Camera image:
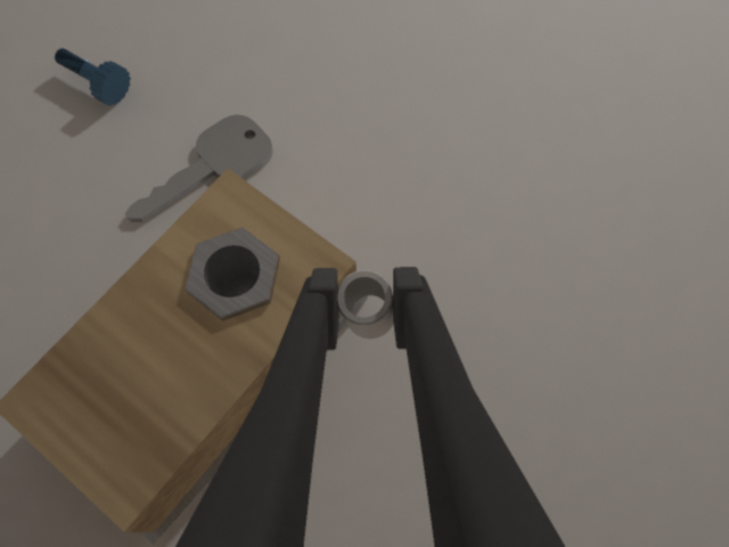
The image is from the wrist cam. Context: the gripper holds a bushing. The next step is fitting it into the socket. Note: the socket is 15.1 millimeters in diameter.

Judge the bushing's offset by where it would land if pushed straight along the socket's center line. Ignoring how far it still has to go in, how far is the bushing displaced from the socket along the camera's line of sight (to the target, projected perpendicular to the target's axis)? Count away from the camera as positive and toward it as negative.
-25.4 mm
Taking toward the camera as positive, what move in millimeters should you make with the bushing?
-25.4 mm
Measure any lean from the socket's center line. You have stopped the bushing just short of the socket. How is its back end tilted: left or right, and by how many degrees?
Left, 6°
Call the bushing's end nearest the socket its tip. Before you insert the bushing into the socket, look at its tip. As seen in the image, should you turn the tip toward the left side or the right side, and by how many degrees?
The left side, 6 degrees
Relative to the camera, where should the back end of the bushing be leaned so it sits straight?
Away from the camera
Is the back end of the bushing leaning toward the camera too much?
Yes
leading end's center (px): (370, 313)
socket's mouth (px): (231, 270)
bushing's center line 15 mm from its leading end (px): (365, 300)
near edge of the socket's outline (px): (238, 296)
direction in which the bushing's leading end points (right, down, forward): [0.08, 0.26, 0.96]
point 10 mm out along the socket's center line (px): (224, 256)
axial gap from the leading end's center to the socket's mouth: 7.8 mm
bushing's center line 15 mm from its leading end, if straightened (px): (370, 293)
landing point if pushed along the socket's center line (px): (370, 323)
